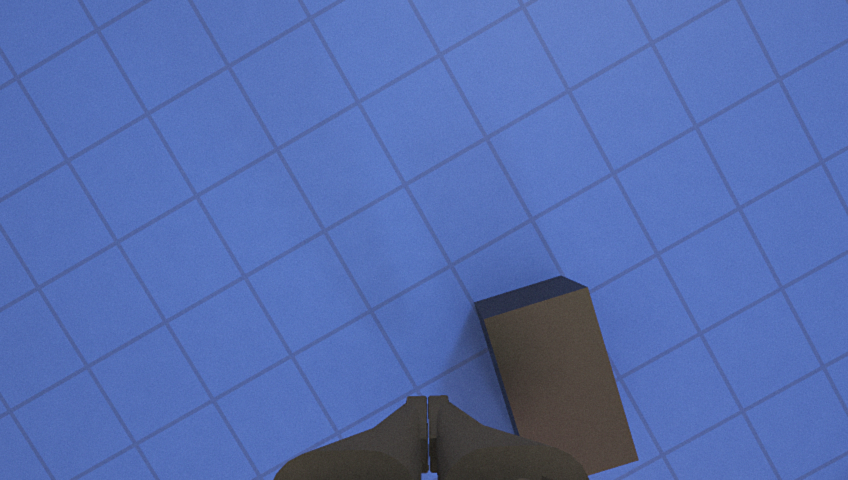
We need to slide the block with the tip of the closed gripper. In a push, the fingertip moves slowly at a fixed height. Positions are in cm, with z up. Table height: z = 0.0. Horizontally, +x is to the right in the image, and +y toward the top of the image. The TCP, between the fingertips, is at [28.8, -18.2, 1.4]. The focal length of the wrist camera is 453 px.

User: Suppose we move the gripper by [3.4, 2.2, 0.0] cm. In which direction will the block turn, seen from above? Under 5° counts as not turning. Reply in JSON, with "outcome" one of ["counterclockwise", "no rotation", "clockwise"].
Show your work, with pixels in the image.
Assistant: The push goes from [427, 410] to [532, 345].
In the image, it goes mostly right.
The center of mass is at [549, 375].
The push's line passes above the center of mass.
Pushing right, above the center of mass, turns it clockwise.
Answer: {"outcome": "clockwise"}
